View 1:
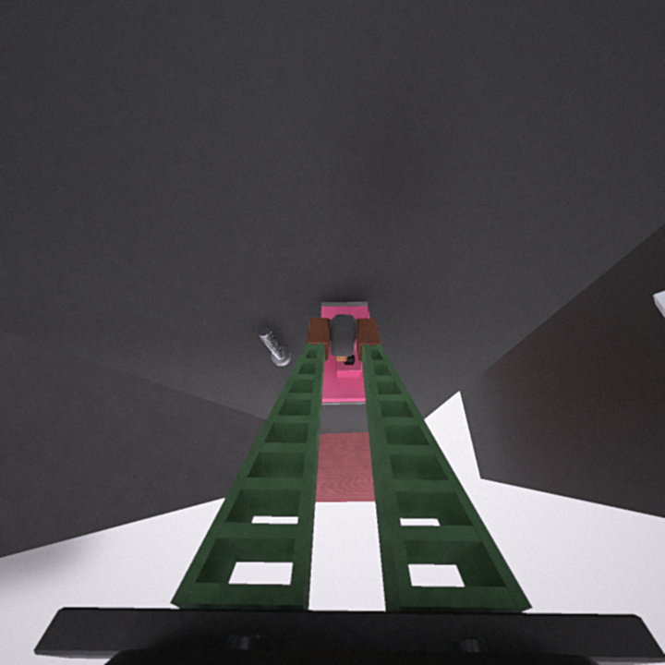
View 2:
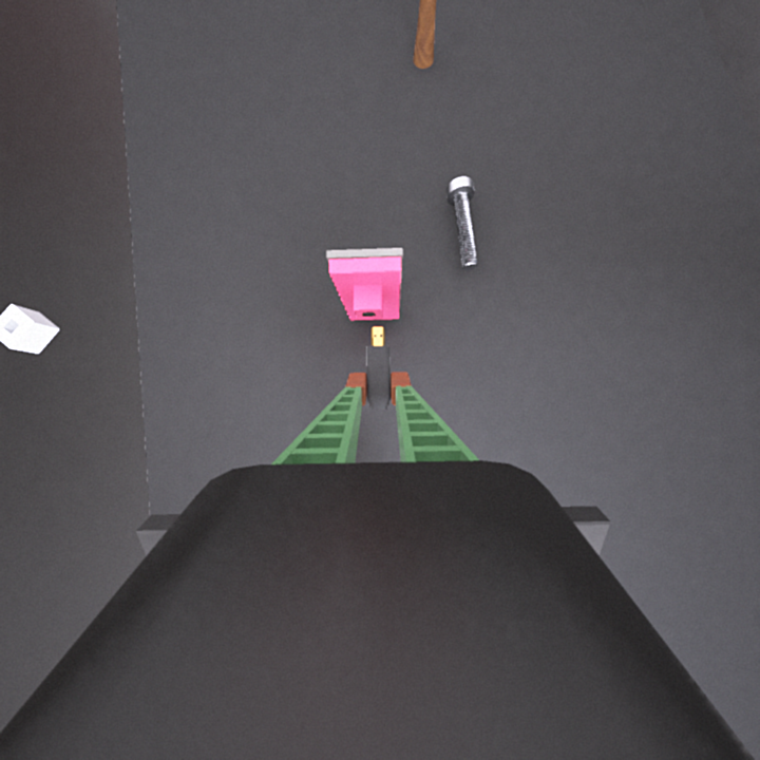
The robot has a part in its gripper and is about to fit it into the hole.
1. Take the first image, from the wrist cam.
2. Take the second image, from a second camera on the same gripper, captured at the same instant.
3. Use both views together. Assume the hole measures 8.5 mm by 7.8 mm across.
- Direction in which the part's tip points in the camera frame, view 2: [-0.02, -0.99, 0.13]
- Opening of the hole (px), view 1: (349, 360)
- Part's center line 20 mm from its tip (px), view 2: (378, 360)
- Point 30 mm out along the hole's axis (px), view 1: (351, 342)
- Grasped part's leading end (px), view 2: (377, 328)
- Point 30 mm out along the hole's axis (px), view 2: (369, 361)
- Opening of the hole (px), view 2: (368, 314)
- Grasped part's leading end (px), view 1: (341, 356)
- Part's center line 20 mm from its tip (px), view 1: (342, 344)
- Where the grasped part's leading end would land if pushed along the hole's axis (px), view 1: (341, 361)
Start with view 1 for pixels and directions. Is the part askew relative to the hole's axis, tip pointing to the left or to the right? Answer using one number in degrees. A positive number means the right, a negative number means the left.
0
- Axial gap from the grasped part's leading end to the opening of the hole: 10 mm
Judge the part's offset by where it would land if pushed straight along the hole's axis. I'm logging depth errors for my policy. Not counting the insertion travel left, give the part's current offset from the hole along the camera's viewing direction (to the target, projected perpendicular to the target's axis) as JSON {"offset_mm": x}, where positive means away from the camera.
{"offset_mm": -2}
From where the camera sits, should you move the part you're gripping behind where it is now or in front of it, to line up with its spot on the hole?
Behind
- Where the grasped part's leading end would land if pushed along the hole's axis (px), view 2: (377, 313)
